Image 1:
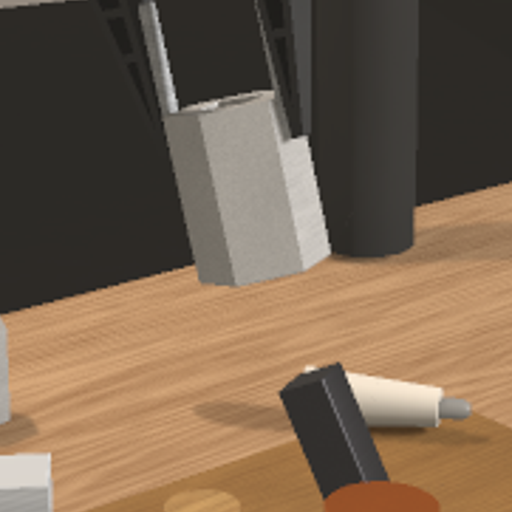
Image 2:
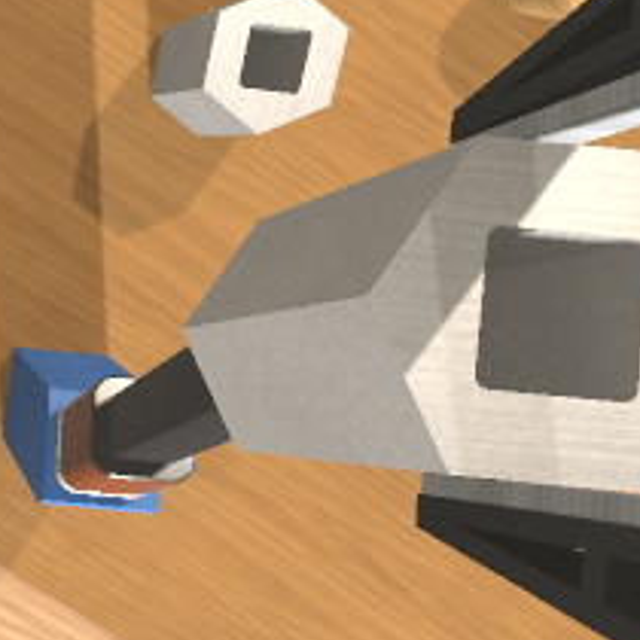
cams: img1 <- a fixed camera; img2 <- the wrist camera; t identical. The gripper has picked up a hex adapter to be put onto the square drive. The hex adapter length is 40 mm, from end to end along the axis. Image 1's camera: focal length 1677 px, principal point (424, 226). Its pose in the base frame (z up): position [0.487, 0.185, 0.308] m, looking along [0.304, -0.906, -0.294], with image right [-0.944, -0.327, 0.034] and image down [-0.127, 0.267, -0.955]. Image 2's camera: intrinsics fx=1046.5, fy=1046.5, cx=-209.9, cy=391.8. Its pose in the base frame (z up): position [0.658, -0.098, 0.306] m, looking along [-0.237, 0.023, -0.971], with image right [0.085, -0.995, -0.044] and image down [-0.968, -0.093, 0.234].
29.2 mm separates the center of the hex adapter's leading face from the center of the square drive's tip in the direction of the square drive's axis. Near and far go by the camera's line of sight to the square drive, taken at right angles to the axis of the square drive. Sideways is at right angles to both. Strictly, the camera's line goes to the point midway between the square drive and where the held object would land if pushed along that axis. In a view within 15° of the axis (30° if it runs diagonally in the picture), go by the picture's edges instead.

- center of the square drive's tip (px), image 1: (309, 377)
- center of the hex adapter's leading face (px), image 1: (265, 269)
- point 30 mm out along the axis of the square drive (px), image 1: (261, 262)
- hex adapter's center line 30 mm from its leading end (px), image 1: (238, 144)
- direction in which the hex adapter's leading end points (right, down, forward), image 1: [0.19, 0.96, 0.19]
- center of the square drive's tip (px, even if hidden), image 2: (259, 369)
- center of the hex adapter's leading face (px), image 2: (313, 341)
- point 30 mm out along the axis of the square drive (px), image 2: (370, 312)
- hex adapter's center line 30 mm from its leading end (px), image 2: (481, 323)
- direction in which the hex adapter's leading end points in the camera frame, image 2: [0.00, 0.01, 1.00]
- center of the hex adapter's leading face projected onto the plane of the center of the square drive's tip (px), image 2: (215, 391)
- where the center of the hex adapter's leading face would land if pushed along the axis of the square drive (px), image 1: (313, 382)

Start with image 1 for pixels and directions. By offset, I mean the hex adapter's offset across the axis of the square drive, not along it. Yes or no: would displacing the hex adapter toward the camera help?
No

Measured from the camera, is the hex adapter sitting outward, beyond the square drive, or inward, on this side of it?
Inward

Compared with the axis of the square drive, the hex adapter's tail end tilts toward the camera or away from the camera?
toward

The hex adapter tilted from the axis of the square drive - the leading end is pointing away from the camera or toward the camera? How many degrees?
away, 4°

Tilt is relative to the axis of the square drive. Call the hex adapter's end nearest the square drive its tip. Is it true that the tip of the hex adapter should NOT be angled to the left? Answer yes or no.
yes

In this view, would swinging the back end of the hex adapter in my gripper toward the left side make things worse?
No

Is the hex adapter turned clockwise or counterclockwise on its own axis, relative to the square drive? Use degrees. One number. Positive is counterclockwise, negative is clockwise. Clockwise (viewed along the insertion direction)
0
